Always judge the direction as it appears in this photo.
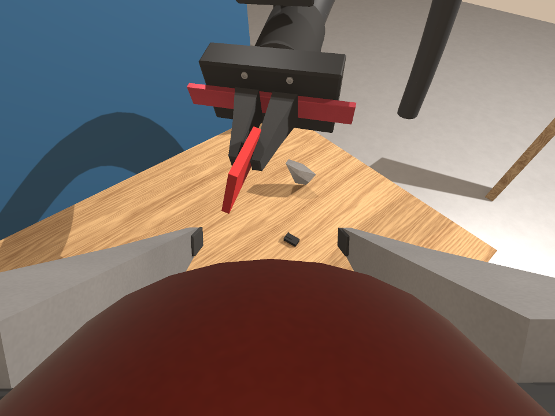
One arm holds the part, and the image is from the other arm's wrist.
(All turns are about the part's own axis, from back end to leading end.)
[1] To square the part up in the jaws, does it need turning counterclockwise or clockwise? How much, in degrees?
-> Counterclockwise, 17 degrees
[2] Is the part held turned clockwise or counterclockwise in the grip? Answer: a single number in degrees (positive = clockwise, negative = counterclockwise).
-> +17
